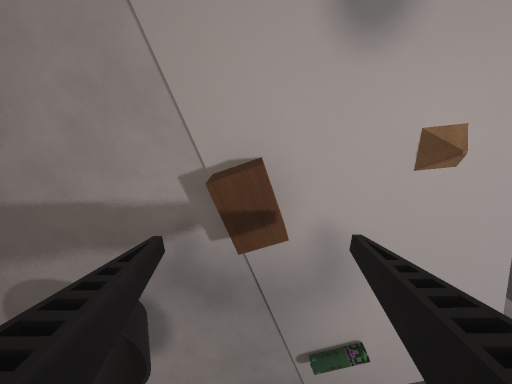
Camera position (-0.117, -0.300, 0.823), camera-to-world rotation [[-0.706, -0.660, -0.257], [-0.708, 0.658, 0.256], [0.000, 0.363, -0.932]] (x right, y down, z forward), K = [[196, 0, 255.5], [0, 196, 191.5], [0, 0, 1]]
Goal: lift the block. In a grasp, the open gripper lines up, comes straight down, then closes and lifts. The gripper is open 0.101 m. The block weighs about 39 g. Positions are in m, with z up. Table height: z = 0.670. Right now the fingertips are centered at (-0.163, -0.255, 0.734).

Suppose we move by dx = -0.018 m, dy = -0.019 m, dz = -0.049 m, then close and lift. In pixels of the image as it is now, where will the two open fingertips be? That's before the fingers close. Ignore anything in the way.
(225, 204) and (356, 203)

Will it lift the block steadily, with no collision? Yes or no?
No
